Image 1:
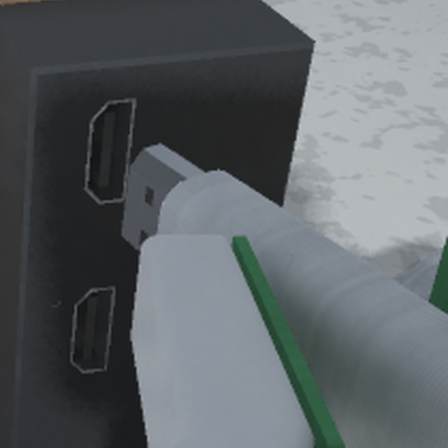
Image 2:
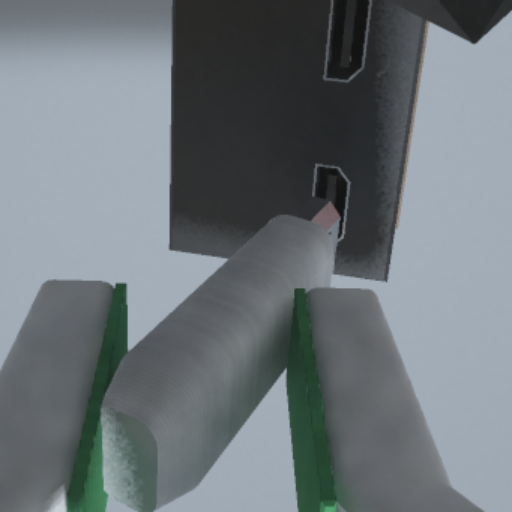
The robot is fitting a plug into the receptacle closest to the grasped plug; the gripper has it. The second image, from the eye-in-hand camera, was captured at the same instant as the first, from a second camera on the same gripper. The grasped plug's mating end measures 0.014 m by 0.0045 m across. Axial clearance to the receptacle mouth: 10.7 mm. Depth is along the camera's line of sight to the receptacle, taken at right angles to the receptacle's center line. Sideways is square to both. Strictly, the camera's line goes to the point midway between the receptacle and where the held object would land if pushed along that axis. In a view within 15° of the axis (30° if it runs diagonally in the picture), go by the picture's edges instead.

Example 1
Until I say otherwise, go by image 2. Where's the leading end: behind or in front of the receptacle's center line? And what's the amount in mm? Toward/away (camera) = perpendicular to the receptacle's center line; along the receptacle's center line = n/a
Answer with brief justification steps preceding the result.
Image 2: leading end at x=323, y=240, receptacle at x=329, y=208
Image 1: leading end at x=138, y=196, receptacle at x=108, y=153
Let g be the gap along the axis, d the offset away from image 2's camera, and s the offset to the right in image 2
s ≈ 0.0 mm
In image 2 it looks 5.0 mm out along the axis: 0.48 g + 0.88 d = 5.0
In image 1 it looks 6.4 mm out along the axis: 0.59 g - 0.63 d - 0.51 s = 6.4
Solving: g = 10.7 mm, d = -0.1 mm
Answer: in front, 0.1 mm
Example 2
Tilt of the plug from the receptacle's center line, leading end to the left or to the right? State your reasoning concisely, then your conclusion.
Leading end at x=323, y=240
30 mm back along its center line: x=225, y=349
If it were straight, that would be at x=299, y=373
The difference has a component of 77.9 px to the left
At about 8.55 px/mm, that's 77.9 / 8.55 = 9.1 mm
Its rear end leans asin(9.1 / 30) = 18° that way, so its leading end points to the right
Answer: right
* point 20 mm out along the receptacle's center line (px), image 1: x=168, y=235
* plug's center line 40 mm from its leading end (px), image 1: x=405, y=391
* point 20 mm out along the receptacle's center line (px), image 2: x=316, y=276
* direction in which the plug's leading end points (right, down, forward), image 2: [0.47, -0.32, 0.82]
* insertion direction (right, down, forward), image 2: [0.18, -0.39, 0.90]
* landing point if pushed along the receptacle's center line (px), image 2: x=329, y=206
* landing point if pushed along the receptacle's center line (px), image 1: x=108, y=155
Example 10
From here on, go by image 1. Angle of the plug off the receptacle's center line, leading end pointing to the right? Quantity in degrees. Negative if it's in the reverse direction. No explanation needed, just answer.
-14
